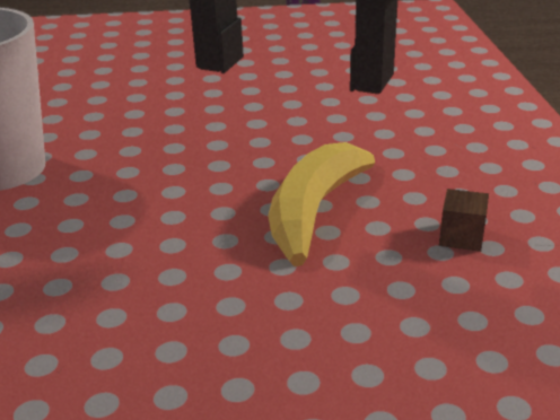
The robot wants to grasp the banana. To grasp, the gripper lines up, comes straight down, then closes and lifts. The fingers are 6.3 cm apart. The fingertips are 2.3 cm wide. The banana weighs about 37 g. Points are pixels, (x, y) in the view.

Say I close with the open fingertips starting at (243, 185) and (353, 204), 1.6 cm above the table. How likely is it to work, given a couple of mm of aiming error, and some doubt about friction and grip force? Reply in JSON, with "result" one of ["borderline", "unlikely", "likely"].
{"result": "borderline"}
